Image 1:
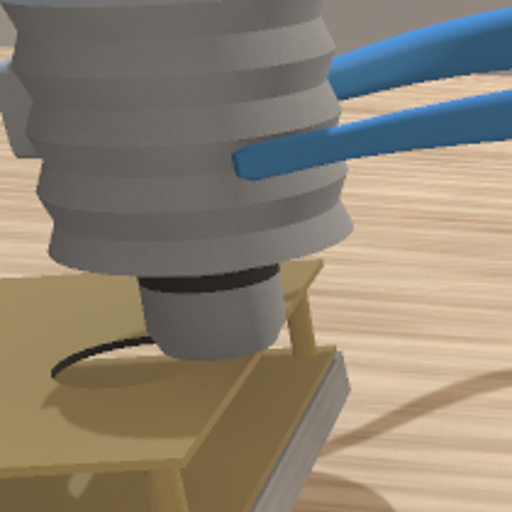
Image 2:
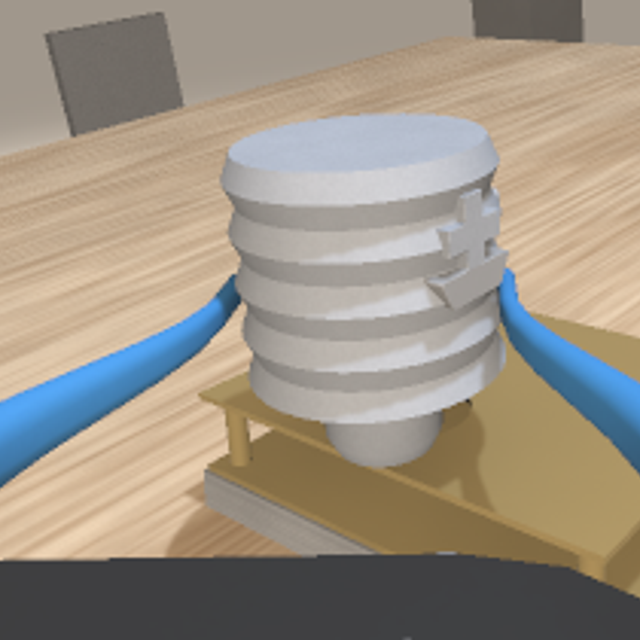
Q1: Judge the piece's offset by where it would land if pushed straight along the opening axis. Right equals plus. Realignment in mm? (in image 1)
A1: -14.9 mm

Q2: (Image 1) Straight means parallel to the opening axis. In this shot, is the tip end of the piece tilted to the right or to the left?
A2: It's tilted to the left.

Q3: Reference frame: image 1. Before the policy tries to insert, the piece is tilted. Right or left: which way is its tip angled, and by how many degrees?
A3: Left, 2 degrees
